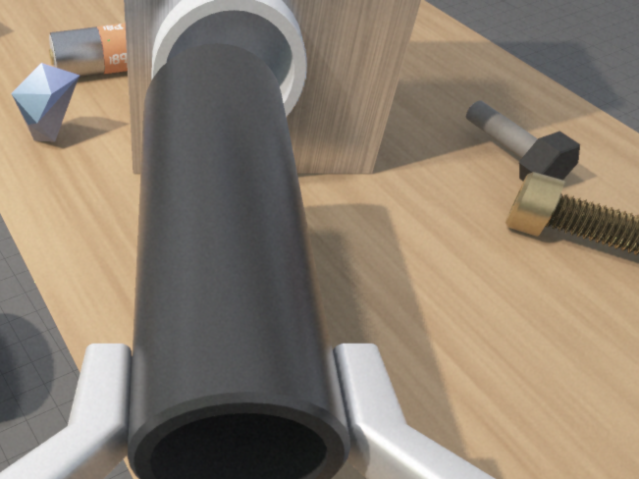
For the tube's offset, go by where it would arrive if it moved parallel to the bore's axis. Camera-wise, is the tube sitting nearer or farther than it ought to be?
nearer

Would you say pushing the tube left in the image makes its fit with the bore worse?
Yes
